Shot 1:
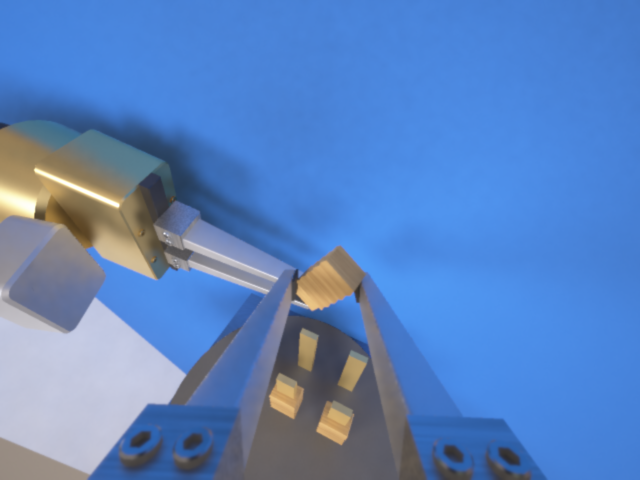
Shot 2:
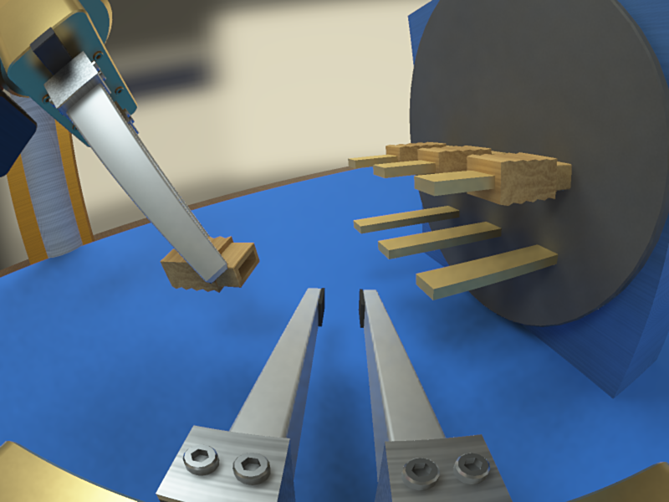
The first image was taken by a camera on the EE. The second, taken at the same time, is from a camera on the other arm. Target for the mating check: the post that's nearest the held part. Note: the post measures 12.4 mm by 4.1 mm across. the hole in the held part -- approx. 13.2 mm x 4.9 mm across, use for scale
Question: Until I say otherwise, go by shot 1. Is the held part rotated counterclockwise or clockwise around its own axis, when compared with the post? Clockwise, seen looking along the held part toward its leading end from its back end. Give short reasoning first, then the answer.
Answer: Across its leading end, its midline runs from (295, 281) to (316, 305)
Matched to the post, that would run from (293, 283) to (318, 303)
So it's rolled about 11° clockwise
=> Clockwise

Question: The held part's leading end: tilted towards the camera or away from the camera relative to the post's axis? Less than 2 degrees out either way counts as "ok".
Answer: Away

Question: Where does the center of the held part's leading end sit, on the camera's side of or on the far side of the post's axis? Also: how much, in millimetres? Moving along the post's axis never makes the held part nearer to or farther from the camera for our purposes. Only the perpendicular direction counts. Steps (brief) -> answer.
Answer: Shot 1: leading end at (306, 293), post at (309, 334)
Shot 2: leading end at (247, 264), post at (383, 249)
Let g be the gap along the axis, d the offset away from shot 1's camera, and s the offset to the right in shot 1
s ≈ -4.5 mm
In shot 1 it looks 20.6 mm out along the axis: 0.44 g + 0.9 d + 0.02 s = 20.6
In shot 2 it looks 51.3 mm out along the axis: 0.94 g + 0.02 d + 0.33 s = 51.3
Solving: g = 56.3 mm, d = -4.5 mm
=> Camera's side, 4.5 mm
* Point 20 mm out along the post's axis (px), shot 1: (310, 320)
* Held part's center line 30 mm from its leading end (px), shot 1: (337, 273)
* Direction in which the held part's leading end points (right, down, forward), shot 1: [-0.53, 0.45, 0.72]
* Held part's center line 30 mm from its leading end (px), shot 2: (189, 262)
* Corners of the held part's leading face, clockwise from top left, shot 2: (254, 241), (260, 261), (241, 288), (233, 267)
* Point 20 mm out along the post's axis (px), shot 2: (337, 258)
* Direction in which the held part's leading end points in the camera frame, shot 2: [0.96, 0.01, -0.29]
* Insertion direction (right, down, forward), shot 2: [0.97, -0.18, 0.19]
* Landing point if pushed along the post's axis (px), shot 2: (385, 239)
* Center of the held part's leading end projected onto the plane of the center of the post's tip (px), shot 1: (302, 339)

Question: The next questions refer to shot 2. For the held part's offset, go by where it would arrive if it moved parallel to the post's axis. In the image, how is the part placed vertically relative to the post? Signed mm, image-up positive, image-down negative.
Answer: +4.1 mm

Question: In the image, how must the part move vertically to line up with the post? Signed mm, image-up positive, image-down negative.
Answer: -4.1 mm
